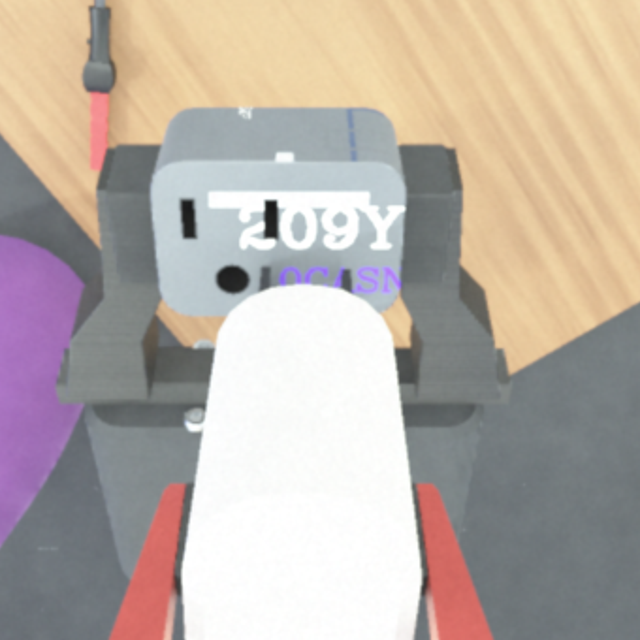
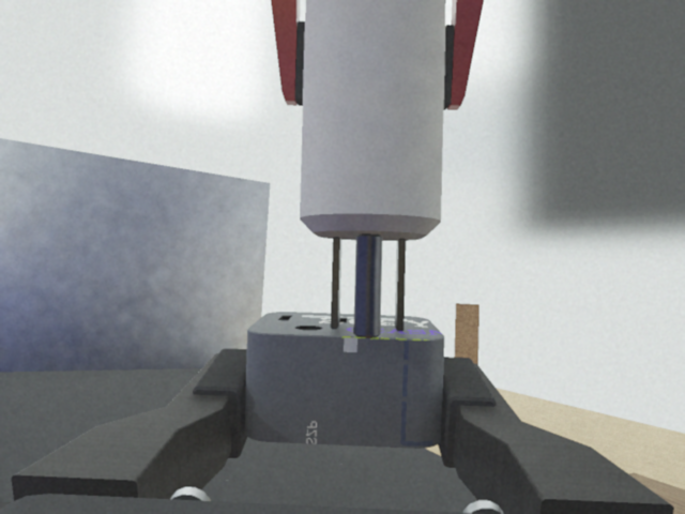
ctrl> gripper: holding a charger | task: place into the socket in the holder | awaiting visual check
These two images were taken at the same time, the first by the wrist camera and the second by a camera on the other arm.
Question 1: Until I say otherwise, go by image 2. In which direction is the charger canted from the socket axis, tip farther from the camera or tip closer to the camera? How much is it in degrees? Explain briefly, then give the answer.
If it were straight, the charger would be seen about 79° from end-on
It's seen about 82° from end-on
Its back end leans 82 - 79 = 3° farther from the camera, so its tip points closer to the camera
So: 3° closer
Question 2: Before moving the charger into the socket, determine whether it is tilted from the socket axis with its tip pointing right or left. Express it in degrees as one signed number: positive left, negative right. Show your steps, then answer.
Tip at (366, 332)
50 mm back along its center line: (373, 69)
If it were straight, that would be at (376, 63)
The difference has a component of 1.5 px left
At about 5.32 px/mm, that's 1.5 / 5.32 = 0.3 mm
Its back end leans asin(0.3 / 50) = 0° that way
So: 0
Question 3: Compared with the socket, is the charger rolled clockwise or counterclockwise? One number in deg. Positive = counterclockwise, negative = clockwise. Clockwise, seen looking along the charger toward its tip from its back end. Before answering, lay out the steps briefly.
Across its tip, its midline runs from (329, 330) to (404, 333)
Matched to the socket, that would run from (329, 331) to (404, 333)
So it's rolled about 2° clockwise
So: -2
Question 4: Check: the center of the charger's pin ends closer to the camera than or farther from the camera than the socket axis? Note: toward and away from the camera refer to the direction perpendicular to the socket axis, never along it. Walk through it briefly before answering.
Image 2: tip at (366, 332), socket at (311, 322)
Image 1: tip at (304, 311), socket at (231, 248)
Let g be the gap along the axis, d the offset away from image 2's camera, and s the offset to the right in image 2
s ≈ 11.2 mm
In image 2 it looks -1.5 mm out along the axis: 0.99 g + 0.17 d - 0.01 s = -1.5
In image 1 it looks 8.7 mm out along the axis: 0.52 g - 0.84 d - 0.15 s = 8.7
Solving: g = 0.7 mm, d = -12.0 mm
So: Closer
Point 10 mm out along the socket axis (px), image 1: (227, 282)
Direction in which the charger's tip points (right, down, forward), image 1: [0.01, -0.53, 0.85]
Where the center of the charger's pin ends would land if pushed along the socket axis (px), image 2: (366, 335)
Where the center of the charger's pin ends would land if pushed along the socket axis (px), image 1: (304, 309)
